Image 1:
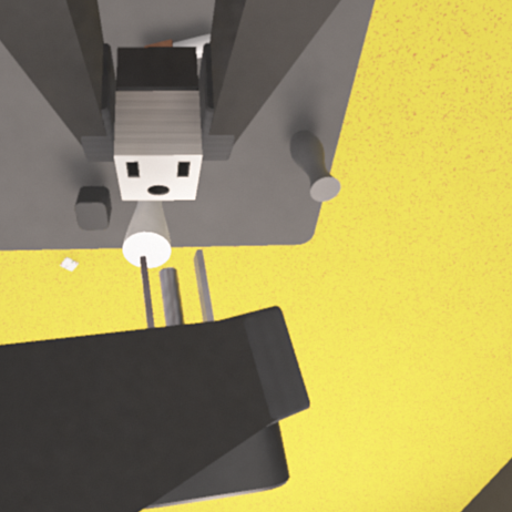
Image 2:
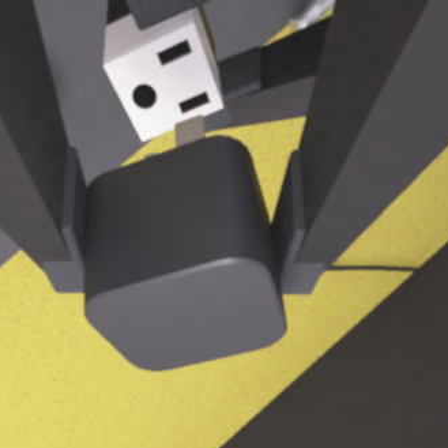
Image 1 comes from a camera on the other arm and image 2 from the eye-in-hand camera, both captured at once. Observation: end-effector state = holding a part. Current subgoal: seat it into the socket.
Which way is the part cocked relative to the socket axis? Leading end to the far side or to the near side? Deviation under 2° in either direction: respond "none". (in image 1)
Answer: none
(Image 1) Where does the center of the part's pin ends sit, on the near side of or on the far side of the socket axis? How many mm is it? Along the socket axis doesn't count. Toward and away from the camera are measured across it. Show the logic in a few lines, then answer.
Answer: Image 1: leading end at [169, 262], socket at [158, 179]
Image 2: leading end at [176, 151], socket at [165, 87]
Let g be the gap along the axis, d the offset away from image 1's camera, and s the offset to the right in image 1
s ≈ 2.4 mm
In image 1 it looks 19.7 mm out along the axis: 0.87 g + 0.49 d - 0.01 s = 19.7
In image 2 it looks 2.0 mm across the axis (right is positive): -0.92 d + 0.39 s = 2.0
Solving: g = 23.3 mm, d = -1.2 mm
Answer: Near side, 1.2 mm
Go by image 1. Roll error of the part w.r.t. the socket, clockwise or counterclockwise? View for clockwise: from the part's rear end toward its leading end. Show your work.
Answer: Across its leading end, its midline runs from [139, 265] to [198, 259]
Matched to the socket, that would run from [139, 266] to [198, 259]
So it's rolled about 2° clockwise
Answer: Clockwise
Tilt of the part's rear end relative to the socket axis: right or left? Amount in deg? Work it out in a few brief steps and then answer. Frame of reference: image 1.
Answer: Leading end at [169, 262]
30 mm back along its center line: [186, 392]
If it were straight, that would be at [171, 393]
The difference has a component of 15.5 px right
At about 4.58 px/mm, that's 15.5 / 4.58 = 3.4 mm
Its rear end leans asin(3.4 / 30) = 7° that way, so its leading end points left
Answer: Right, 7°
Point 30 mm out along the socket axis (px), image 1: [159, 291]
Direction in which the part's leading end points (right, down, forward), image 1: [-0.13, -0.94, 0.31]
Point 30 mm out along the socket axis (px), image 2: [168, 163]
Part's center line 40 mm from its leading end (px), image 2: [188, 295]
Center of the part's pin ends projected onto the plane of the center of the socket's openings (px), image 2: [173, 94]
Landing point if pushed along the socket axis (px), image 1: [167, 177]
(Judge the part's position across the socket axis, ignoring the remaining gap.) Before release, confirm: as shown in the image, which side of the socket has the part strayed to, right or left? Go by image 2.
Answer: Right
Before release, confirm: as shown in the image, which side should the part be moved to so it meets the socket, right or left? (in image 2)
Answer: Left
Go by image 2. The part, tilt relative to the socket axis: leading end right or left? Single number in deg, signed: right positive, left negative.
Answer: -1
